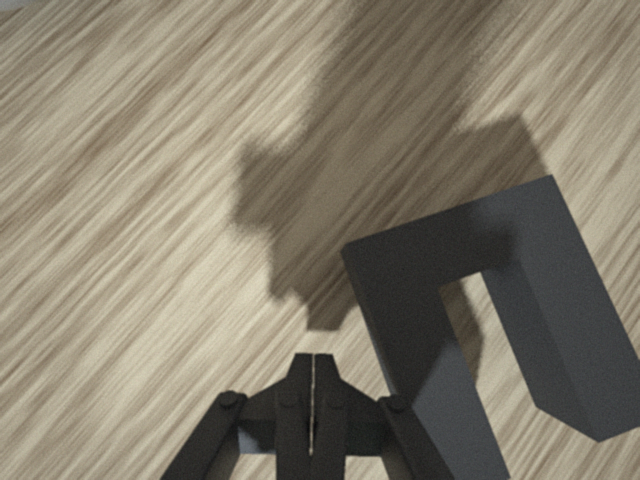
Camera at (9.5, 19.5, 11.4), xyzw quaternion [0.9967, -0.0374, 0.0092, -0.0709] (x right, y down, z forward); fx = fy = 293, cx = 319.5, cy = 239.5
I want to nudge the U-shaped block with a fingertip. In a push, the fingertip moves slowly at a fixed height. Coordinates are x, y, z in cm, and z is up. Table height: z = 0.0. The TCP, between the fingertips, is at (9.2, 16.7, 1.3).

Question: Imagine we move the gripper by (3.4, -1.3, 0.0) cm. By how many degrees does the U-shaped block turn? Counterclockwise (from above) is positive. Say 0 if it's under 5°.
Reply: 25

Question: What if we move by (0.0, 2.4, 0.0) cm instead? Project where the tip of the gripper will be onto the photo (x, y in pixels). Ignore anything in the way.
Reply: (308, 294)

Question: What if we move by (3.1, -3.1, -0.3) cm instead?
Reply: (416, 456)
